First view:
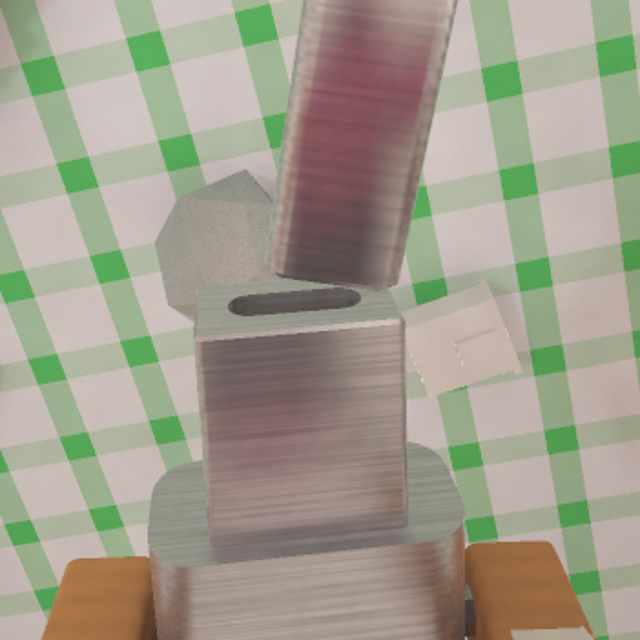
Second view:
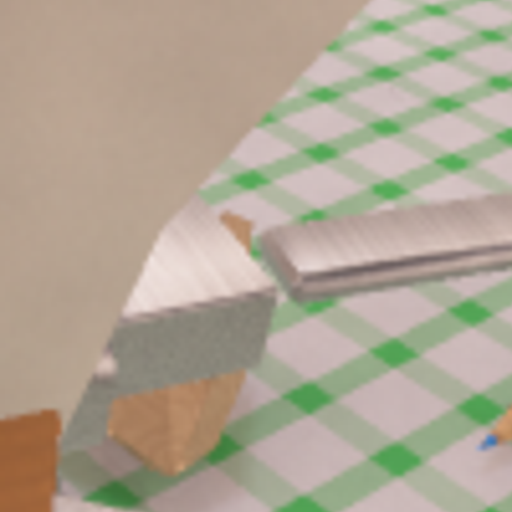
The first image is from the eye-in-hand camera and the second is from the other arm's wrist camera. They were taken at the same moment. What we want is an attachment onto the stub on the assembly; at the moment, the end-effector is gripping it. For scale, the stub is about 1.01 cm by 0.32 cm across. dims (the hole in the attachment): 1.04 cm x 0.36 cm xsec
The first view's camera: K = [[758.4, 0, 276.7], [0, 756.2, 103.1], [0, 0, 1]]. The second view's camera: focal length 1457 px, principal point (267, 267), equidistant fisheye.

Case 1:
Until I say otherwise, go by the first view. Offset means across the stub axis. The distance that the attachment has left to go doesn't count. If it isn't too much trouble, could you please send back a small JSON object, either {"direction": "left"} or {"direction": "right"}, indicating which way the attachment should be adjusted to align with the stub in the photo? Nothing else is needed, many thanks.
{"direction": "right"}
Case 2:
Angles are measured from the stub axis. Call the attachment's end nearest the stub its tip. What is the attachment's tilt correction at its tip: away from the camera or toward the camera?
The tip needs 4.6° toward the camera.
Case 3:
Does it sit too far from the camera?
Yes.
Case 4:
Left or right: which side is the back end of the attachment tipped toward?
Right
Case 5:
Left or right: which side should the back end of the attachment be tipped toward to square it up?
Left
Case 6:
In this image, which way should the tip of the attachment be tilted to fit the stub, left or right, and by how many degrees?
Right, 11.2 degrees
